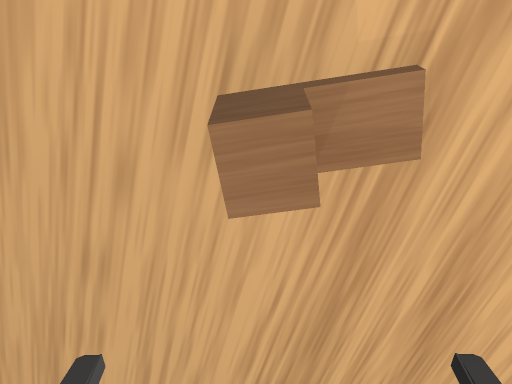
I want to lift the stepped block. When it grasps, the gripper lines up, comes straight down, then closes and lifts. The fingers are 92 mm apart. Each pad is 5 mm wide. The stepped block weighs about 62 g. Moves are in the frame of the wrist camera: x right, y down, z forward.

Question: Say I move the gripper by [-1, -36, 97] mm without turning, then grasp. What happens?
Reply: The fingers miss it, and close on air.

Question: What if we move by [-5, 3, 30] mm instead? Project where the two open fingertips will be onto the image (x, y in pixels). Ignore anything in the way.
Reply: [123, 331] and [392, 330]

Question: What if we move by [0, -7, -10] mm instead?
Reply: [86, 351] and [474, 350]
